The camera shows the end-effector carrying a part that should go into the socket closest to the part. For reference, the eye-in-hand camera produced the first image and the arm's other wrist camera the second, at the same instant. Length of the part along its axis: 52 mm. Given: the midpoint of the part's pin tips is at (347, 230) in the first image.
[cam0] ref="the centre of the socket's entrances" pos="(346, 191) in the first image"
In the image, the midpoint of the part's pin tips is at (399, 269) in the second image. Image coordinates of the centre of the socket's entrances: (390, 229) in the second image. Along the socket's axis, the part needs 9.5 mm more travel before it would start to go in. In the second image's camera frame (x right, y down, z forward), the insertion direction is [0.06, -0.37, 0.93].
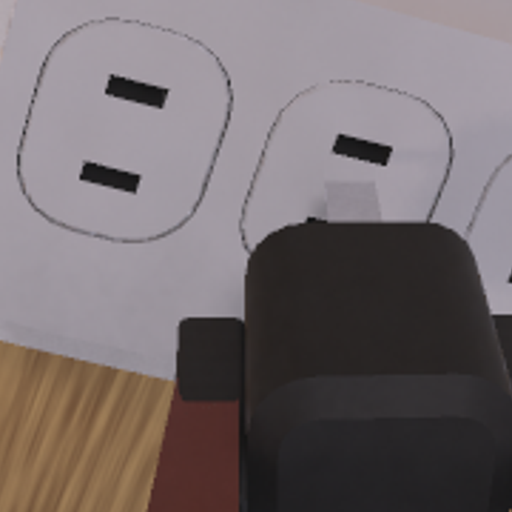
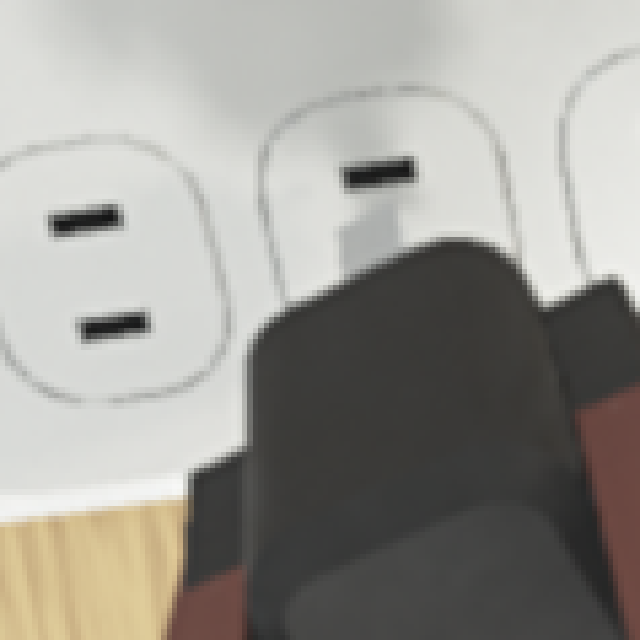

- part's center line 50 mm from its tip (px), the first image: (382, 481)
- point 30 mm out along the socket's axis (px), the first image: (378, 317)
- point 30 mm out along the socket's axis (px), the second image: (395, 398)
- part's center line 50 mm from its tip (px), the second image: (452, 618)
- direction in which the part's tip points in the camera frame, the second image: [0.00, -0.36, 0.93]
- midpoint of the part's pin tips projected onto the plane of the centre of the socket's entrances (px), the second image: (397, 221)
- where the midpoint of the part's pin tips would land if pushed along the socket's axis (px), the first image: (338, 194)
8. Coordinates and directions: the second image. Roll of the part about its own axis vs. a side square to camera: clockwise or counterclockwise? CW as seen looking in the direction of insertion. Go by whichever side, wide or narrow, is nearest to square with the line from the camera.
counterclockwise
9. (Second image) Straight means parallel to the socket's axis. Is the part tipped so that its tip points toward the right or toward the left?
Its tip points toward the left.
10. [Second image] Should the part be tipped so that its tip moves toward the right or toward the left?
Its tip should move toward the right.
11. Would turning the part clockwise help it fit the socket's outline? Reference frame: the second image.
Yes.
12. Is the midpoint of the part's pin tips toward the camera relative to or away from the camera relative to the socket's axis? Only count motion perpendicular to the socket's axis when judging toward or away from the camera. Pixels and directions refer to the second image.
toward
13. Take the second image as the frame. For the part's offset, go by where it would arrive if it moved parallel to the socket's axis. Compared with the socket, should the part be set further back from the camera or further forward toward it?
Further back
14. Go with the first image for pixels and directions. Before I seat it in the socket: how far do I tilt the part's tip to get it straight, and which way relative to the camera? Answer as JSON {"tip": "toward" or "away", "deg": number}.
{"tip": "toward", "deg": 2}
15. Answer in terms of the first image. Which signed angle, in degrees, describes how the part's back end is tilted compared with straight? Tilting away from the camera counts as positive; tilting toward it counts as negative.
-2°
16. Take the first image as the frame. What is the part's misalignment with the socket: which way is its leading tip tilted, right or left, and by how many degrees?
Right, 3 degrees
